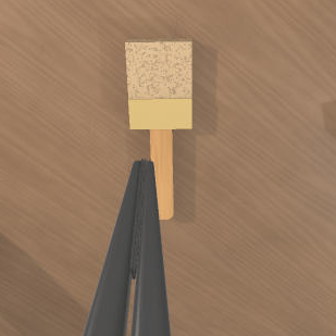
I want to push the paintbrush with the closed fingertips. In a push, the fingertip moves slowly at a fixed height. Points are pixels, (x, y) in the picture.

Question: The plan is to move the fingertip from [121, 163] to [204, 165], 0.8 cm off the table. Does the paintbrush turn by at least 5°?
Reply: Yes.
